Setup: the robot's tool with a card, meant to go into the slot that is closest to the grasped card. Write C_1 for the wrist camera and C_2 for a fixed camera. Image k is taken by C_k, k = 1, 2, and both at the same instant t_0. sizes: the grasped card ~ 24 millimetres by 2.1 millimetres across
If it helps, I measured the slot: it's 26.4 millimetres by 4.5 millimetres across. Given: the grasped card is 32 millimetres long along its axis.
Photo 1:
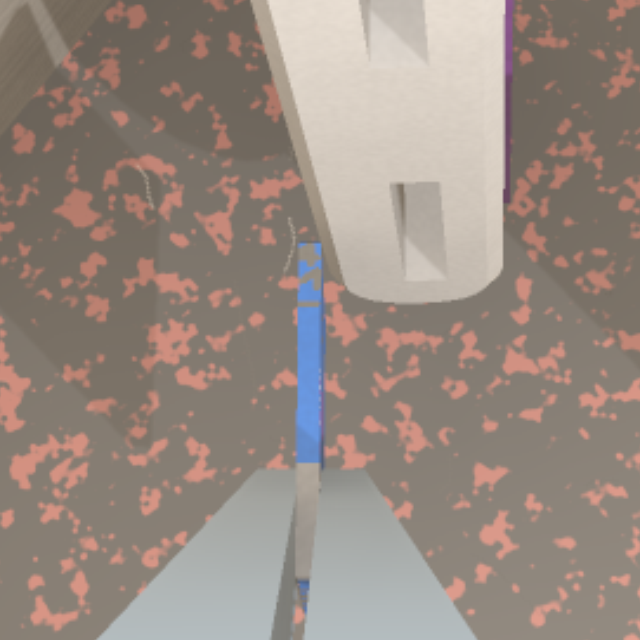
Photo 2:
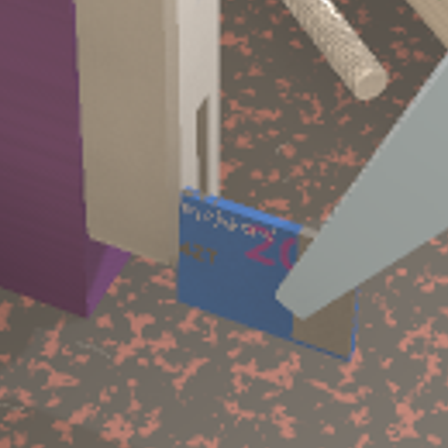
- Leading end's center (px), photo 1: [313, 282]
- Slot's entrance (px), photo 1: [421, 235]
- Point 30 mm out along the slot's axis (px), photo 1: [424, 546]
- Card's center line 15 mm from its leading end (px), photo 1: [311, 426]
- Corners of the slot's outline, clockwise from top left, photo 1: [389, 183], [439, 181], [448, 279], [405, 281]
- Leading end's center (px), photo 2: [180, 244]
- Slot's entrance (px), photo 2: [203, 159]
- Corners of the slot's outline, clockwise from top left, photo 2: [208, 93], [209, 205], [198, 222], [196, 110]
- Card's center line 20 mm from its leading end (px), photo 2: [289, 281]
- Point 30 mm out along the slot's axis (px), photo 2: [366, 213]
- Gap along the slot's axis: 1 mm
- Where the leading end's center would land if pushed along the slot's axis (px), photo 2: [174, 242]
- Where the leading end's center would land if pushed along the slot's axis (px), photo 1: [313, 271]

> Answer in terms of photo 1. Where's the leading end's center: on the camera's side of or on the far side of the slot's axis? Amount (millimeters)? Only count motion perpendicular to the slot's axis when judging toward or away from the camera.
10 mm to the far side

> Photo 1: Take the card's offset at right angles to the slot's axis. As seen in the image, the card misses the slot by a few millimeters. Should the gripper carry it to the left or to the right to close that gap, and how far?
To the right, 11 mm

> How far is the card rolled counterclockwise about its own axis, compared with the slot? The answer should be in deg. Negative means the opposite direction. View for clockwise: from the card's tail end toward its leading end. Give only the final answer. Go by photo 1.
-5

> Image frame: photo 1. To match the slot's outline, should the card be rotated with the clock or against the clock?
against

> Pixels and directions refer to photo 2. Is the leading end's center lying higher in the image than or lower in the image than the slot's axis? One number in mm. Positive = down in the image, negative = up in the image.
15
